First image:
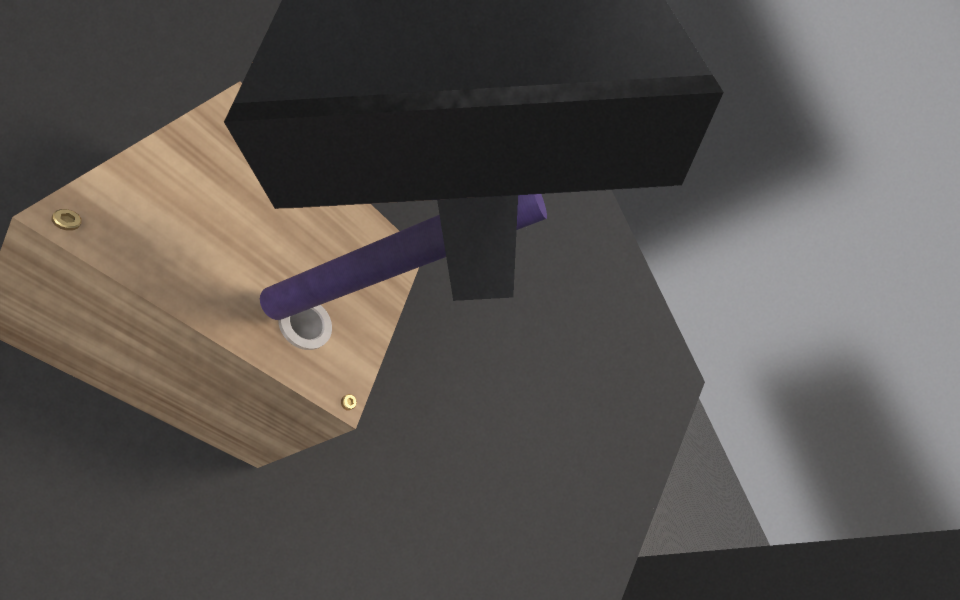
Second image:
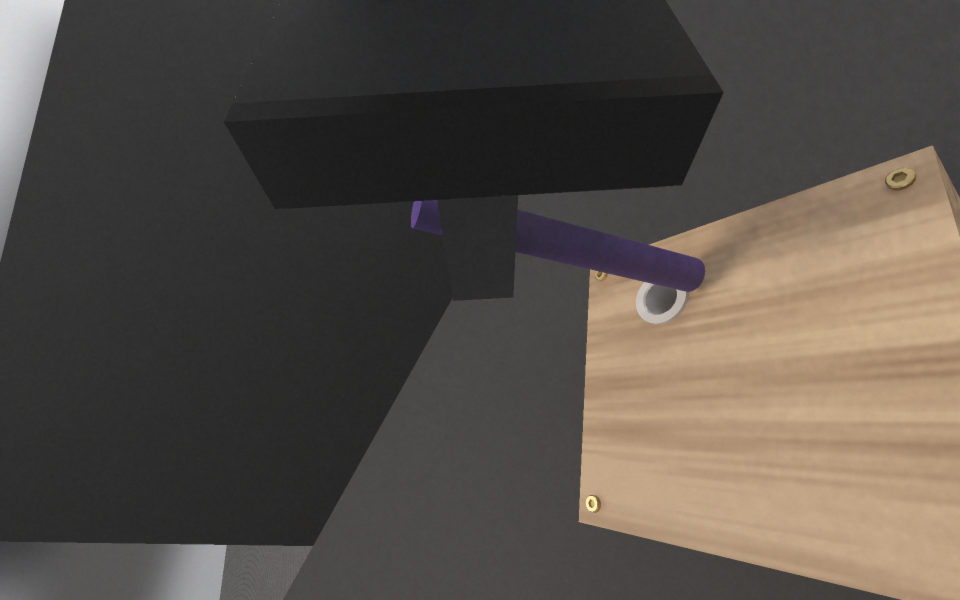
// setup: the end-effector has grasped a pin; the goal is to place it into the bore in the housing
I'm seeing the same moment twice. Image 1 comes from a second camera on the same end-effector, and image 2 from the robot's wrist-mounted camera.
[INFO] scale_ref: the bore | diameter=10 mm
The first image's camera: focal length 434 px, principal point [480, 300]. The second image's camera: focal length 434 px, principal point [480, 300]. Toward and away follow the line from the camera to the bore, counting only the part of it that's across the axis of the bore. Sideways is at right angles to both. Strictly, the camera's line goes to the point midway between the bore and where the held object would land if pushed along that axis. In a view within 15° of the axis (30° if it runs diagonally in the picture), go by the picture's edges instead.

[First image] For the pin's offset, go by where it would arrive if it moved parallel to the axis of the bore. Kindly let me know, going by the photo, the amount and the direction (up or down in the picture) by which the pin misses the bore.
Up, 9.3 mm
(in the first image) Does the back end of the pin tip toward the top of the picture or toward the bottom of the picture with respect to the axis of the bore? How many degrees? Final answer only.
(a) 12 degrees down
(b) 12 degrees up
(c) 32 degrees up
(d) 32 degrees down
a
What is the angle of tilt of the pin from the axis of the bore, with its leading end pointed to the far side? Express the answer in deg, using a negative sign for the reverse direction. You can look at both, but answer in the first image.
-9
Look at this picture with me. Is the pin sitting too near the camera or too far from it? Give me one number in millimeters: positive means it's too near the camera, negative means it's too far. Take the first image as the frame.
+6.0 mm
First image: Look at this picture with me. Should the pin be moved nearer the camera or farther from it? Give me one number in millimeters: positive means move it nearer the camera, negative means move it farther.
-6.0 mm
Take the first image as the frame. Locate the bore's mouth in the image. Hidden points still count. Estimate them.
[307, 322]
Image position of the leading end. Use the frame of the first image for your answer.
[274, 303]
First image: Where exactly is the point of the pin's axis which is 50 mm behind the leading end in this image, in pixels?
[435, 239]
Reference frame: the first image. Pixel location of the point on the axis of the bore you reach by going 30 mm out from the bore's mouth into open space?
[372, 278]
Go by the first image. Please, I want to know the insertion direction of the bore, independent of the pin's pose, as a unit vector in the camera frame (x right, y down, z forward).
[-0.75, 0.40, 0.53]
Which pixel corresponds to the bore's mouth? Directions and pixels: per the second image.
[659, 297]
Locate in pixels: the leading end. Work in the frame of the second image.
[690, 274]
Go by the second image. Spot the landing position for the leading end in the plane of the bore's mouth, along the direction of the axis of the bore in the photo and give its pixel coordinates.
[695, 277]
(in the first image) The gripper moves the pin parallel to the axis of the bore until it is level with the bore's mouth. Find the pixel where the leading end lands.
[270, 307]
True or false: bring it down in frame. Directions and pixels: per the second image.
True
